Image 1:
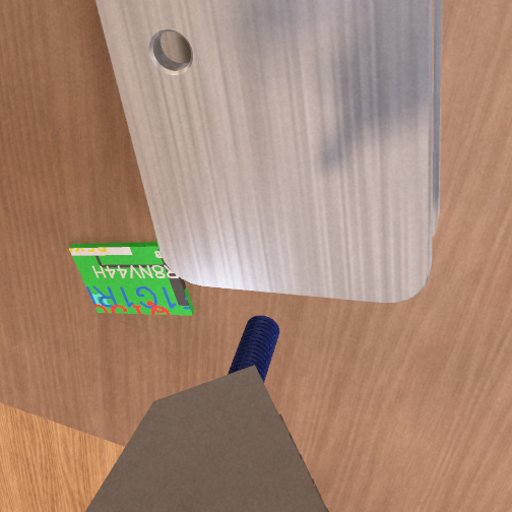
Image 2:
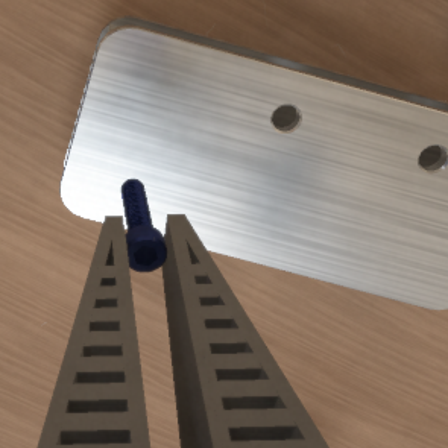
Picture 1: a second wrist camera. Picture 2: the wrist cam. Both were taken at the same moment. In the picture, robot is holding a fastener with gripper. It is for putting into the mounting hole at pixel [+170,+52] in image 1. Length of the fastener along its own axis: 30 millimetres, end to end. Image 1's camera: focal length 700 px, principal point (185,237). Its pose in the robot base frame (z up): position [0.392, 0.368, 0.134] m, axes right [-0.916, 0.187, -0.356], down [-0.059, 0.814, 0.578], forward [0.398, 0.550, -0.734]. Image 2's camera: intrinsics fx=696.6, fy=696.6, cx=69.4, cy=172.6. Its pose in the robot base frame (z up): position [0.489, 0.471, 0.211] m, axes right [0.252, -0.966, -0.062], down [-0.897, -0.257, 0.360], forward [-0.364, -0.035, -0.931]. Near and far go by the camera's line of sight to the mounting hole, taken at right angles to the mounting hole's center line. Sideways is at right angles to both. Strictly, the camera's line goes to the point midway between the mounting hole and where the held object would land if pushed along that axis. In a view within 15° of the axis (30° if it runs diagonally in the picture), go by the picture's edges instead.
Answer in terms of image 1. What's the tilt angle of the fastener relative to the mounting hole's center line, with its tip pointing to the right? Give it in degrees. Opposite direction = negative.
0
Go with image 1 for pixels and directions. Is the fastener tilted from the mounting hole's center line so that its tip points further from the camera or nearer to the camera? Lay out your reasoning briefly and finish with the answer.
Tip at (263,328)
10 mm back along its center line: (250,366)
If it were straight, that would be at (246,370)
The difference has a component of 5.3 px nearer to the camera
At about 4.18 px/mm, that's 5.3 / 4.18 = 1.3 mm
Its rear end leans asin(1.3 / 10) = 7° that way, so its tip points further from the camera
Final answer: further
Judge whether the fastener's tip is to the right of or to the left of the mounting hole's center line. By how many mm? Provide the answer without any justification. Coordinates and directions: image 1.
right, 39.5 mm
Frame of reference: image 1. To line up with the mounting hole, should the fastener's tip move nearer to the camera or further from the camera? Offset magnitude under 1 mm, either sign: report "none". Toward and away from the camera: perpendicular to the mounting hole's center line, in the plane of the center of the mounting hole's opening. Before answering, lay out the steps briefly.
Image 1: tip at (263,328), mounting hole at (170,52)
Image 2: tip at (132,188), mounting hole at (286,118)
Let g be the gap along the axis, d the offset away from image 1's camera, and s the offset to the right in image 1
s ≈ 39.5 mm
In image 1 it looks 21.1 mm out along the axis: 0.53 g + 0.82 d - 0.24 s = 21.1
In image 2 it looks -8.6 mm out along the axis: 0.36 g - 0.93 d - 0.03 s = -8.6
Solving: g = 28.4 mm, d = 19.0 mm
Final answer: nearer
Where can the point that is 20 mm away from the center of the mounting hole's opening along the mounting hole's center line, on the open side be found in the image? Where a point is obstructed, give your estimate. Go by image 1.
(124,100)
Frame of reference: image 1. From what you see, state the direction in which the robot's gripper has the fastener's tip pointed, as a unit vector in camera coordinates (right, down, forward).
[0.30, -0.50, 0.81]
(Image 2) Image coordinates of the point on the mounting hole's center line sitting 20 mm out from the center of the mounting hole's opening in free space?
(304,142)
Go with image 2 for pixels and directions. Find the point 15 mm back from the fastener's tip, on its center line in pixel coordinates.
(138,219)
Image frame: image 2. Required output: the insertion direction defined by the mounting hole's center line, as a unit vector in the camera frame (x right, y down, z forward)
[0.06, -0.36, 0.93]
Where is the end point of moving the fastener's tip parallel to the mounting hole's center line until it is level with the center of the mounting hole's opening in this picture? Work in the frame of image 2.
(130,150)
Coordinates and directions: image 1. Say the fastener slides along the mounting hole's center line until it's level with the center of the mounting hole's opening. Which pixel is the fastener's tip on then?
(302,233)
